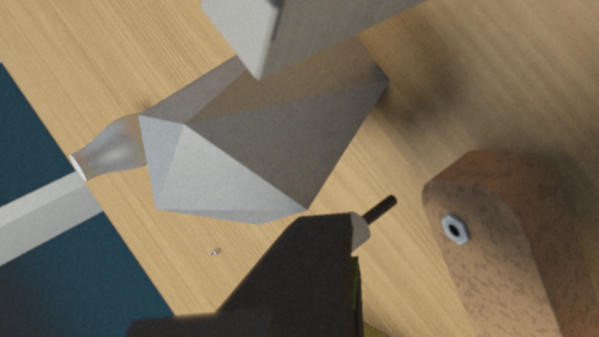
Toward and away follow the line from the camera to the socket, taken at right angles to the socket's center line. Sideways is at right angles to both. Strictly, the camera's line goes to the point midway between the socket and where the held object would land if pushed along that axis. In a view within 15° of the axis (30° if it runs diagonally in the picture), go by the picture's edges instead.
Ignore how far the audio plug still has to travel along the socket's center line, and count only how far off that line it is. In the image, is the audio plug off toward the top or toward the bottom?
Top
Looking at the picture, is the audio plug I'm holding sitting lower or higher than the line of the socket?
higher
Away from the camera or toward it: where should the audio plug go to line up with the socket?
Toward it
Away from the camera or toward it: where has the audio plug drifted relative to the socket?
Away from it
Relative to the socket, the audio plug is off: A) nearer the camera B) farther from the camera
B
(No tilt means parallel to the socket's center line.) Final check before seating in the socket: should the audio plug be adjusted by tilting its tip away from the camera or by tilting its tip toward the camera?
It should be adjusted by tilting its tip 4° toward the camera.
